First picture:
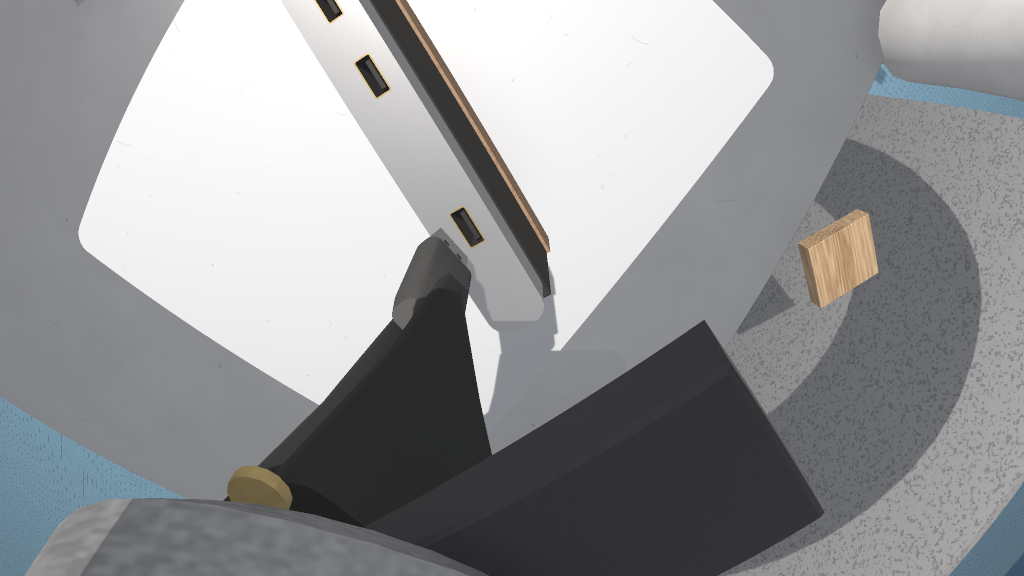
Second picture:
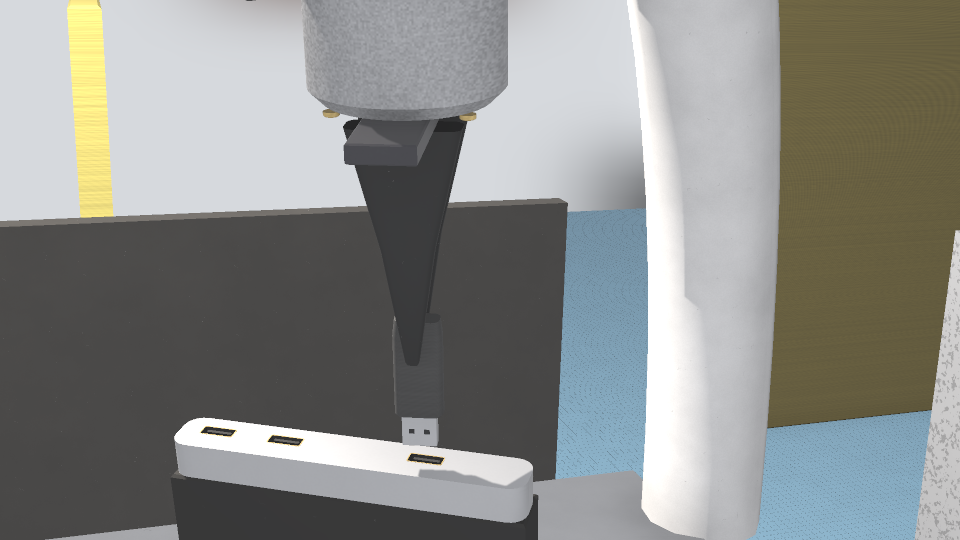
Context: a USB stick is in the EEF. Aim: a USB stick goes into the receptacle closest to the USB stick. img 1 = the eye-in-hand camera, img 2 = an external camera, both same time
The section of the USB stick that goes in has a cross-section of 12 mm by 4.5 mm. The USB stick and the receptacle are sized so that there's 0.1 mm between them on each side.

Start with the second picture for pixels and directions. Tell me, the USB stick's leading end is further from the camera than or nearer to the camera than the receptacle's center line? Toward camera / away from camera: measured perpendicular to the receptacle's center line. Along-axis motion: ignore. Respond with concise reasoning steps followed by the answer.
The second picture: leading end at (420, 442), receptacle at (425, 459)
The first picture: leading end at (449, 247), receptacle at (467, 227)
Let g be the gap along the axis, d the offset away from the second picture's camera, and s the offset to the right in the second picture
s ≈ -1.6 mm
In the second picture it looks 5.7 mm out along the axis: 0.85 g + 0.53 d = 5.7
In the first picture it looks 6.9 mm out along the axis: 0.34 g - 0.85 d + 0.4 s = 6.9
Solving: g = 9.8 mm, d = -5.0 mm
Answer: Nearer
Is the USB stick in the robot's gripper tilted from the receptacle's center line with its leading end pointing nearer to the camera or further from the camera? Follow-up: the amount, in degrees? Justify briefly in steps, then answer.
If it were straight, the USB stick would be seen about 59° from end-on
It's seen about 59° from end-on
Its back end leans 59 - 59 = 0°
Answer: 0 degrees
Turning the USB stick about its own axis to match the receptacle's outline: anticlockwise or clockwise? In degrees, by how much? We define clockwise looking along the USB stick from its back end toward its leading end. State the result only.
Clockwise, 9 degrees
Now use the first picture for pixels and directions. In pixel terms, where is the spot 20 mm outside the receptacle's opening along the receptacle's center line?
(460, 251)
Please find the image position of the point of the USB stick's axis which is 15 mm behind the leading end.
(442, 267)
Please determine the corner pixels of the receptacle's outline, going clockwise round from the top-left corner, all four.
(450, 214), (463, 206), (484, 240), (471, 247)
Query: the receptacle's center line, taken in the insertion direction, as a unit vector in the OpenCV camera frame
[0.01, -0.42, 0.91]
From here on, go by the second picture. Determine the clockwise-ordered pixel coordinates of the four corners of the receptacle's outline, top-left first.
(411, 453), (444, 457), (440, 465), (407, 460)
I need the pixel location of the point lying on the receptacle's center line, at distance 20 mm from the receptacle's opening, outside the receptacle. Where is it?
(423, 409)
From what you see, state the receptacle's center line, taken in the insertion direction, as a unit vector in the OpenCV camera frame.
[0.01, 0.92, 0.40]
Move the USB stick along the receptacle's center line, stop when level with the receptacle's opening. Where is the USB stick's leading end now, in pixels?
(421, 467)
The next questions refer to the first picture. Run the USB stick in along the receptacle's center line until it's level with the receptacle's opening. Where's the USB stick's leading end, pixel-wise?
(453, 235)
